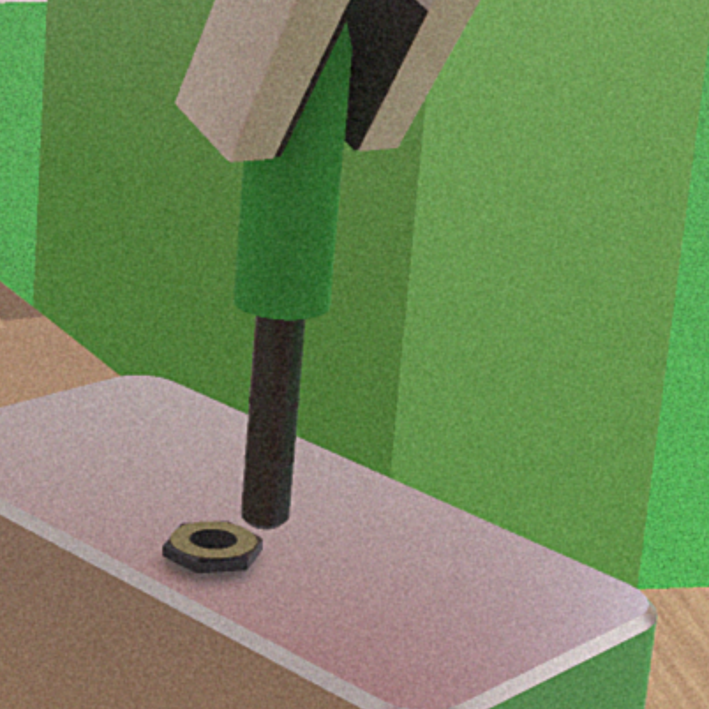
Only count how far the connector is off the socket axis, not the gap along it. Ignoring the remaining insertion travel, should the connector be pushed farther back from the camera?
Yes.

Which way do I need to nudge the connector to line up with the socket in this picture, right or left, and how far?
Left, 6.5 mm
